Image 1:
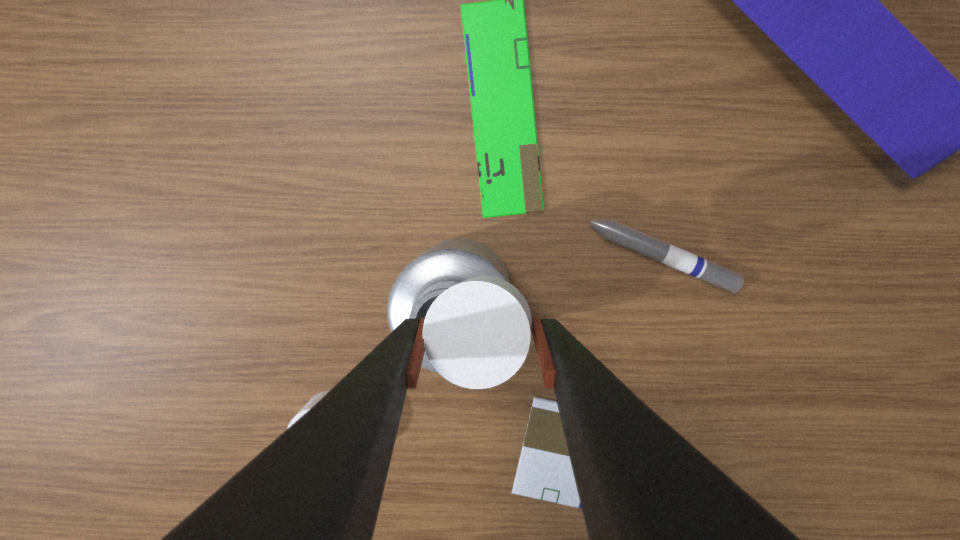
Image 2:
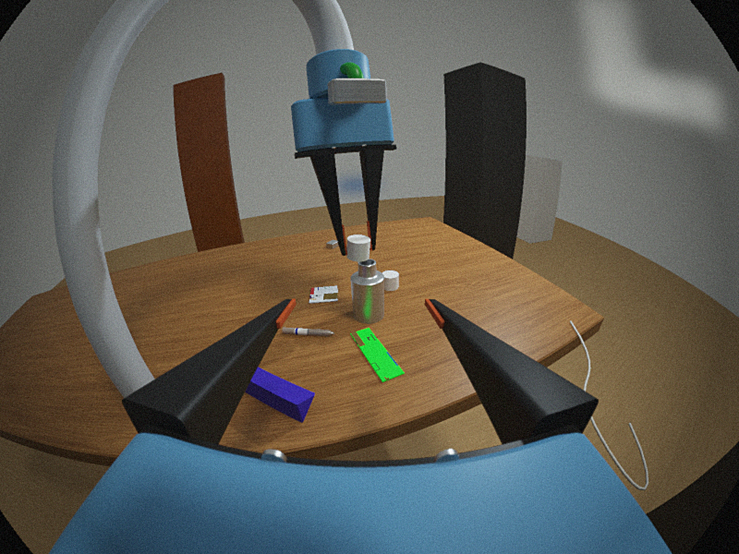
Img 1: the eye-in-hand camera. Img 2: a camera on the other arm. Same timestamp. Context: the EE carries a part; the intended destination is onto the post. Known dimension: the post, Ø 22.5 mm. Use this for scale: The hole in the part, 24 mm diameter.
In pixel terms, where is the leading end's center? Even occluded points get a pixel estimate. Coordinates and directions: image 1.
(484, 322)

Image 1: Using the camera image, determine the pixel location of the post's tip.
(445, 325)

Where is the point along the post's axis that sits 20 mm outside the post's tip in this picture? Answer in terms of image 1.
(439, 340)

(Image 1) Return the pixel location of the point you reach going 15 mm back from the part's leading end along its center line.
(479, 330)

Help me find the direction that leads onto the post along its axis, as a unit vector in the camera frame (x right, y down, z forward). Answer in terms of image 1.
[0.02, -0.11, 0.99]

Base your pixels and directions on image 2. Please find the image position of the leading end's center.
(357, 256)

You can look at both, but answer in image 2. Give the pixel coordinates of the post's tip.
(366, 262)

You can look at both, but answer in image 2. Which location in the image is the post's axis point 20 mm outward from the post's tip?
(366, 246)

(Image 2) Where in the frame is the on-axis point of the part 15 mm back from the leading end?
(358, 245)

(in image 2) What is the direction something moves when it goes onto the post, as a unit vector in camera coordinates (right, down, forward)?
[0.05, 0.89, 0.46]

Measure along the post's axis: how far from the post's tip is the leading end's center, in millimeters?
10.3 mm

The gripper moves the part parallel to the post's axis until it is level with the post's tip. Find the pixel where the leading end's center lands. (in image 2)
(358, 264)

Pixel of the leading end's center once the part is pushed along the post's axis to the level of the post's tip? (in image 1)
(485, 315)

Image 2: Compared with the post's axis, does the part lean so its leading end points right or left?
Left

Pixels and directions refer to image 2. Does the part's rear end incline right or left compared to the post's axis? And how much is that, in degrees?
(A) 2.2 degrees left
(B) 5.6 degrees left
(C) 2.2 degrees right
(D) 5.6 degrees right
D

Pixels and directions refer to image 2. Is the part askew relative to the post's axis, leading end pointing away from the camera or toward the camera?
Away

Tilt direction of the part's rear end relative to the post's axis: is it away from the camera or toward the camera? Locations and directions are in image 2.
Toward

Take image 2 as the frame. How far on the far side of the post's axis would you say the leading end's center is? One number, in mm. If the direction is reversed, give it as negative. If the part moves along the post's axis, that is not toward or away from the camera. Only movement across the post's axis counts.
-6.3

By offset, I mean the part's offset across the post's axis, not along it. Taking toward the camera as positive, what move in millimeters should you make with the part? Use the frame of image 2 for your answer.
-6.3 mm
